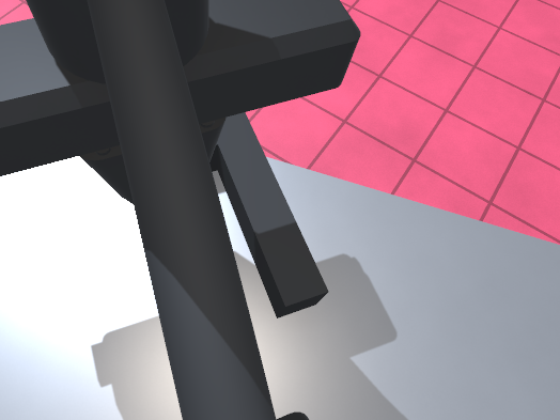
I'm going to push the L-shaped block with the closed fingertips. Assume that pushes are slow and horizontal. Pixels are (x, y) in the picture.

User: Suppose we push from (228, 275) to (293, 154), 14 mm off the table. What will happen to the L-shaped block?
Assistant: It slides, and turns counterclockwise by about 55° (seen from above).
